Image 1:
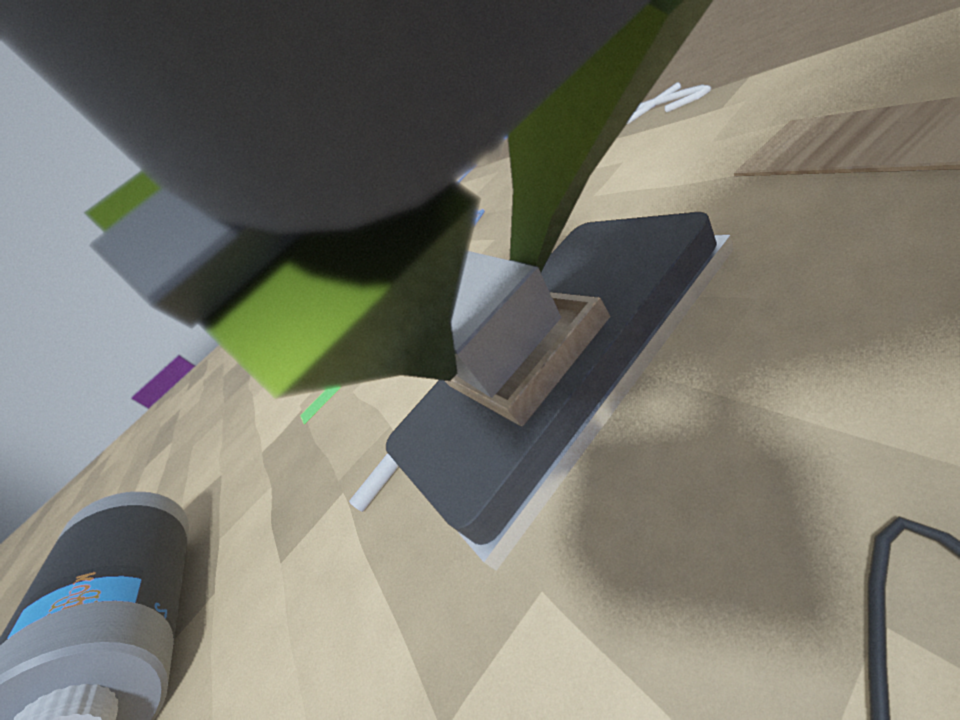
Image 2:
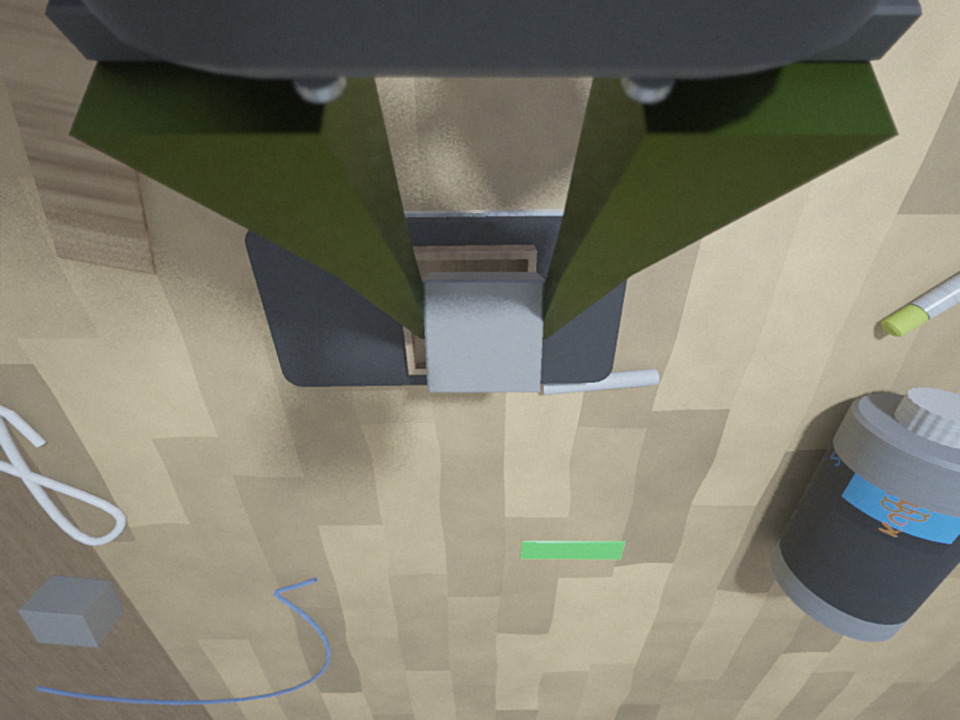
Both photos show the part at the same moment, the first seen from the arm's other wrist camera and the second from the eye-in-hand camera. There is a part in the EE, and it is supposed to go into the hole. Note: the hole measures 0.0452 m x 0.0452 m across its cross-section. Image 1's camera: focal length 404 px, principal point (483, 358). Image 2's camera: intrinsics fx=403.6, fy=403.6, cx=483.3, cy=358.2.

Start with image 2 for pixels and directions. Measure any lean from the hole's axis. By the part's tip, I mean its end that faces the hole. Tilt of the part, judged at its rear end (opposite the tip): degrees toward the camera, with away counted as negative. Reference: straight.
11°
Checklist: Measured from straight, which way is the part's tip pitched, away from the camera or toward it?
The tip is pitched 11° away from the camera.
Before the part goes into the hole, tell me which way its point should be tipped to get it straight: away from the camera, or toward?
Toward
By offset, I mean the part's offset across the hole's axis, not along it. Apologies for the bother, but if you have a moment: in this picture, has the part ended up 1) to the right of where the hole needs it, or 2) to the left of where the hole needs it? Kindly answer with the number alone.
1
